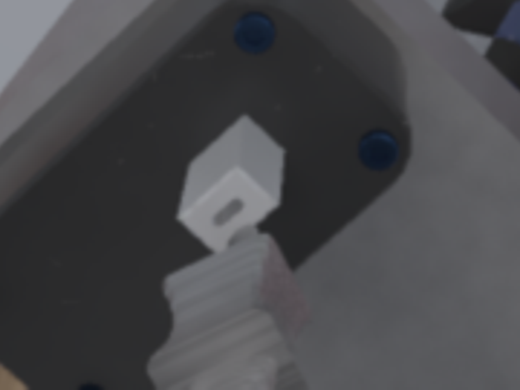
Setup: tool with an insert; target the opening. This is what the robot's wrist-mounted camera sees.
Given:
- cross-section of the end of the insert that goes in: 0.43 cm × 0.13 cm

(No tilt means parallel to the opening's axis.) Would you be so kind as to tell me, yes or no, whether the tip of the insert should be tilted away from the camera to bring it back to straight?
No
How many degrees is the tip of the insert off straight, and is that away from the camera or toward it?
4°, away from the camera
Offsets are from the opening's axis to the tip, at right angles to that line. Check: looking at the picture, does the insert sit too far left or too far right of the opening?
Too far right
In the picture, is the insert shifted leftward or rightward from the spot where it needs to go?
It's shifted rightward.
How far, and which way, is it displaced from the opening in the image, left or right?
2 mm right
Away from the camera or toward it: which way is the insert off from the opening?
away
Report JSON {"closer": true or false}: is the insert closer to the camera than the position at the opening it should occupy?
{"closer": false}
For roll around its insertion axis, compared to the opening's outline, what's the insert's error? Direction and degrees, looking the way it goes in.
Clockwise 18°
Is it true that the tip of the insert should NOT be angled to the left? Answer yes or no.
yes
